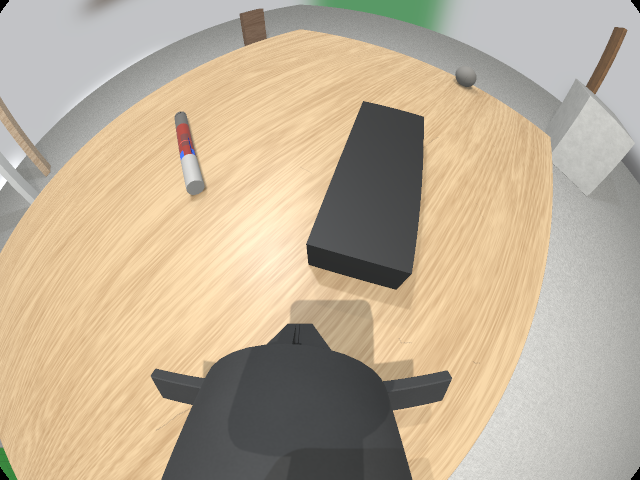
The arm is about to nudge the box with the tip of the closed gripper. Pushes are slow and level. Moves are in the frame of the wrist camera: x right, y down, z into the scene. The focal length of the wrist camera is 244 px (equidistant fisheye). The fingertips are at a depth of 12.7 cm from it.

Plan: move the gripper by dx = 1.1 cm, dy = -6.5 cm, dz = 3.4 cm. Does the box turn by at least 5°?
Yes.
